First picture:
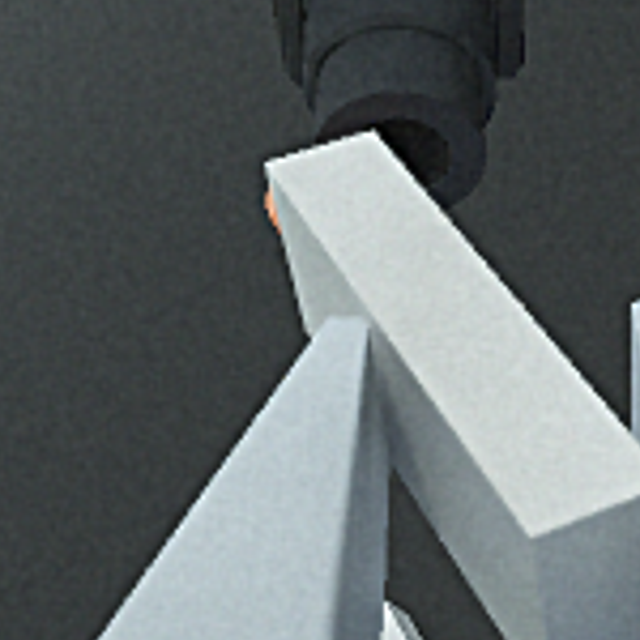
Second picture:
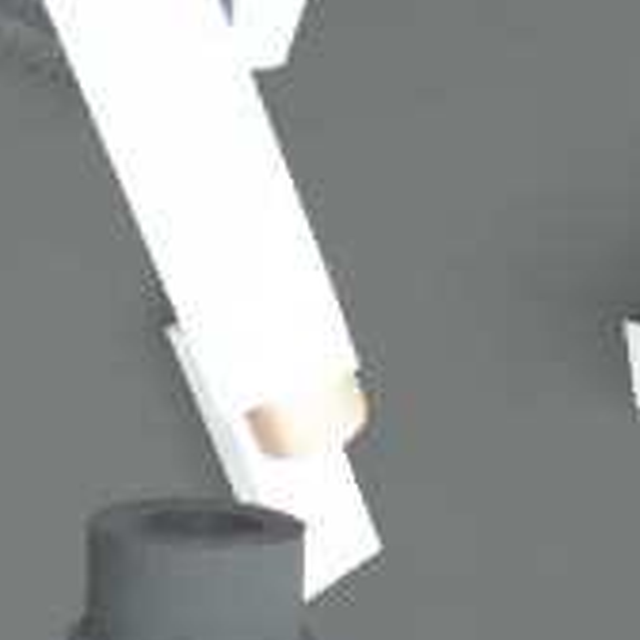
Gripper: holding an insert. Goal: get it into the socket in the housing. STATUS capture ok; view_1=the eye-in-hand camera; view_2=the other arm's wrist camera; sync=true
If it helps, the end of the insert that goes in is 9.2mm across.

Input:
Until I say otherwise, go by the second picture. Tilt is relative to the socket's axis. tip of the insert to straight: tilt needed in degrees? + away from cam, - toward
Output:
-18°

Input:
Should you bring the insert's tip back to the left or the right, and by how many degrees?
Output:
The left, 22°

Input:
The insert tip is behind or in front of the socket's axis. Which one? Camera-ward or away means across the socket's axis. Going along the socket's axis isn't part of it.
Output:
in front
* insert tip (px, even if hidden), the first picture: (310, 195)
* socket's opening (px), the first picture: (400, 157)
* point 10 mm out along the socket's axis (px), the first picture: (400, 227)
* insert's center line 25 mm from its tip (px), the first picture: (401, 320)
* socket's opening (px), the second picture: (197, 521)
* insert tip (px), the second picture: (312, 430)
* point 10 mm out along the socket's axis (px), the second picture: (202, 401)
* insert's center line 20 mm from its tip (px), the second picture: (223, 210)
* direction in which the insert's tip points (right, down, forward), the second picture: [0.39, 0.83, 0.41]
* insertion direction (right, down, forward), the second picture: [-0.02, 0.98, 0.20]
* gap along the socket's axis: 0.0085 m
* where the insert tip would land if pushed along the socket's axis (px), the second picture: (307, 535)
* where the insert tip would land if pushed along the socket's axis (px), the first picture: (312, 135)
